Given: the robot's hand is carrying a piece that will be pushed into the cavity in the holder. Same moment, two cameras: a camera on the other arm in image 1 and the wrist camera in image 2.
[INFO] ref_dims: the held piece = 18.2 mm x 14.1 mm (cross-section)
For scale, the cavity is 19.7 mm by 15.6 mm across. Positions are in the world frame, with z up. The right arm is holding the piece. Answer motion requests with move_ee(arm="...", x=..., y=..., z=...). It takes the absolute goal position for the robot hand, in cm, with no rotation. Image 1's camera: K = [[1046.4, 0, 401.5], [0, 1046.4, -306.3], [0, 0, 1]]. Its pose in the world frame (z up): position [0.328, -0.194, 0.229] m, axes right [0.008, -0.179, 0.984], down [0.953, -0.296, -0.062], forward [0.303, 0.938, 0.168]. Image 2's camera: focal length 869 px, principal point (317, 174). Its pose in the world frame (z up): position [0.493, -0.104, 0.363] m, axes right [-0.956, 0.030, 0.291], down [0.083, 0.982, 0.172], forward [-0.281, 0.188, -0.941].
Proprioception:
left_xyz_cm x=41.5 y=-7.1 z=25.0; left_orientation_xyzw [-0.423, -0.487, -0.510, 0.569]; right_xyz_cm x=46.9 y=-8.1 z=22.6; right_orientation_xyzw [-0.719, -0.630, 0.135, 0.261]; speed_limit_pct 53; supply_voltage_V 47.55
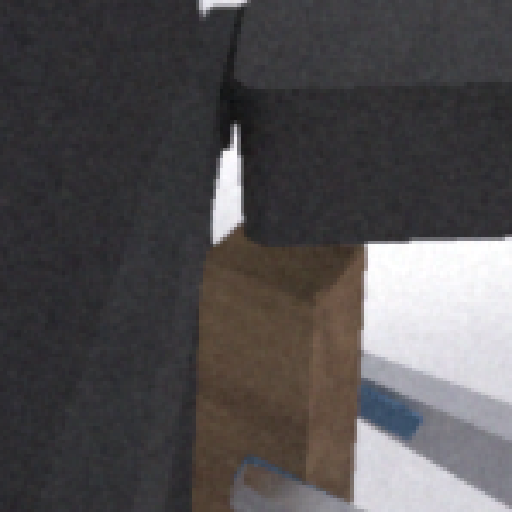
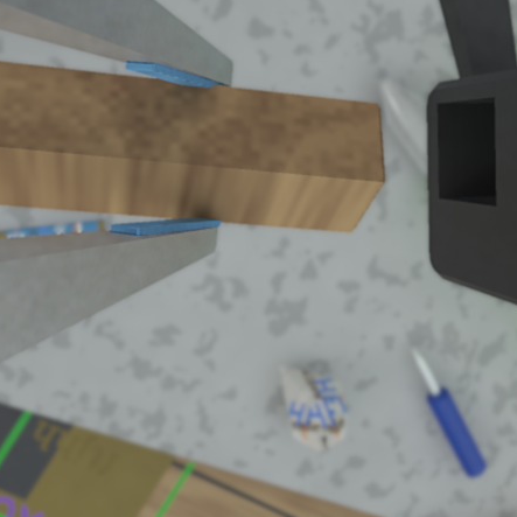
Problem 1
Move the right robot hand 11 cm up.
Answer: move_ee(arm="right", x=46.9, y=-8.1, z=33.6)
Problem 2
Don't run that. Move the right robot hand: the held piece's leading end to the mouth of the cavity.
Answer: move_ee(arm="right", x=45.7, y=-8.5, z=23.7)
